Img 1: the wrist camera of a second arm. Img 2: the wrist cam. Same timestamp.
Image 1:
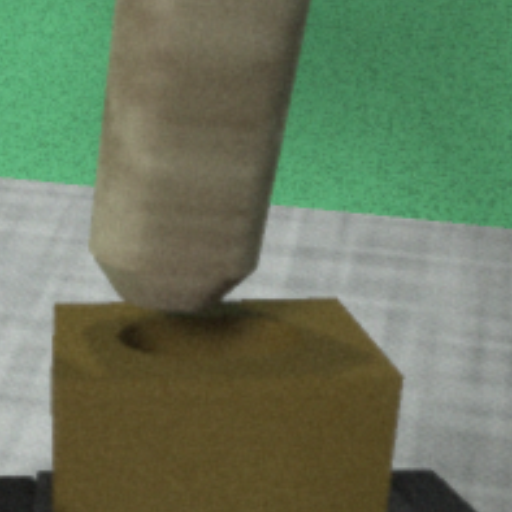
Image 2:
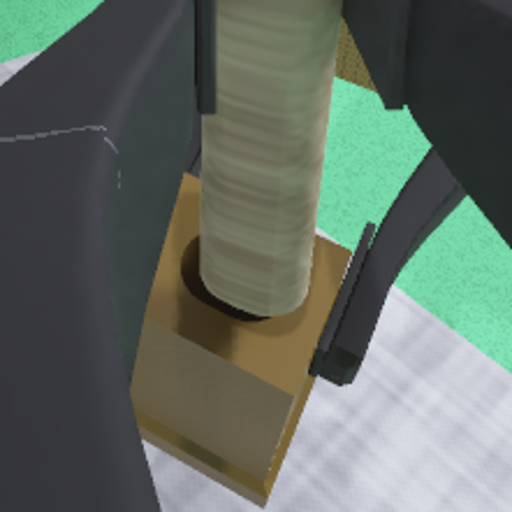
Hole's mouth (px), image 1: (209, 335)
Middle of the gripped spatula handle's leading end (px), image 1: (166, 296)
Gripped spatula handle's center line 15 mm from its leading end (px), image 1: (192, 130)
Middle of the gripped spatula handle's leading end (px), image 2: (252, 291)
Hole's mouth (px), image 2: (234, 274)
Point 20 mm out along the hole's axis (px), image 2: (248, 203)
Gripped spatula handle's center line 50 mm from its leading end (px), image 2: (269, 31)
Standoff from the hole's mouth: 0.30 cm
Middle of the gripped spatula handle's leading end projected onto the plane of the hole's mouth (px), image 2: (250, 301)
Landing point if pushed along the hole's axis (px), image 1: (165, 328)
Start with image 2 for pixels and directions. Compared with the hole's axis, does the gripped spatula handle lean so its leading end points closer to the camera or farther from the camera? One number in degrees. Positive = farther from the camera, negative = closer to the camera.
-7
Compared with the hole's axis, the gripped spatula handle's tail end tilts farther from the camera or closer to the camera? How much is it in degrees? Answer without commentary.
Farther, 7°
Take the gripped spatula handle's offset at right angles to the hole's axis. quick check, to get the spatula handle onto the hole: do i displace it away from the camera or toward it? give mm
away from the camera, 3.5 mm
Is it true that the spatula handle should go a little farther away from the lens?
Yes
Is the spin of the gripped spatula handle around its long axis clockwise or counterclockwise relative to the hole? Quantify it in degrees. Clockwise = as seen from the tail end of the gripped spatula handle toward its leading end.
Counterclockwise, 4°
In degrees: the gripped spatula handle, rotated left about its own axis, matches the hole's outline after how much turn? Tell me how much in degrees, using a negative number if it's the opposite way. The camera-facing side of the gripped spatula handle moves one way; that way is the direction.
4
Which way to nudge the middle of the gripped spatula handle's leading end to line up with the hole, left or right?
Left
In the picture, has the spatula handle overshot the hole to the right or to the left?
It has overshot to the right.
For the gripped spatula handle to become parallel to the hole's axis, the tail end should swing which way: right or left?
Right
